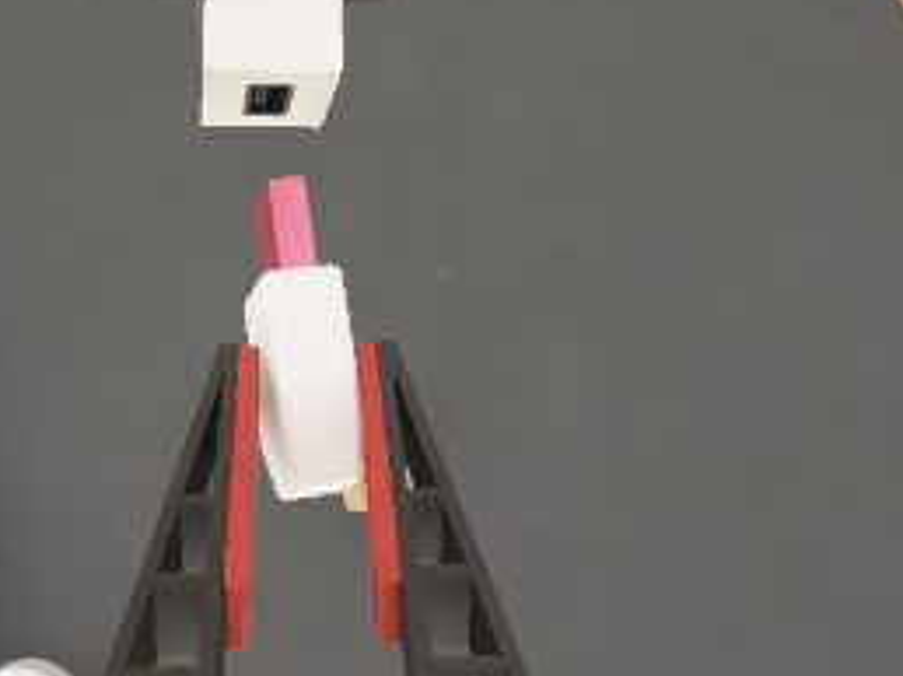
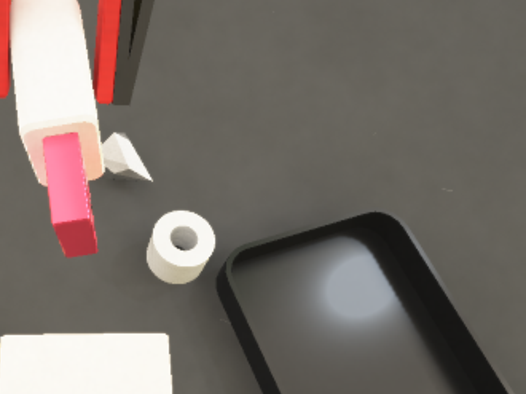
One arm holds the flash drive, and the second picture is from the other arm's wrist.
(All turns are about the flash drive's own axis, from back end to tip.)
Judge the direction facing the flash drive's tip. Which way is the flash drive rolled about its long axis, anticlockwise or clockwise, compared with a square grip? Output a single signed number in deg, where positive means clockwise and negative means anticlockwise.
-11
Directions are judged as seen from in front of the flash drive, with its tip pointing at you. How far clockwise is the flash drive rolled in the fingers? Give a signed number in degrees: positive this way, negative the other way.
-11
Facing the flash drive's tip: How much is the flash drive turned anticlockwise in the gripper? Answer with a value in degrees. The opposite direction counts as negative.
+11
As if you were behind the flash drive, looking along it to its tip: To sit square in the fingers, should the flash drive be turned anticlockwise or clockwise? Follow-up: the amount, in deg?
11° anticlockwise
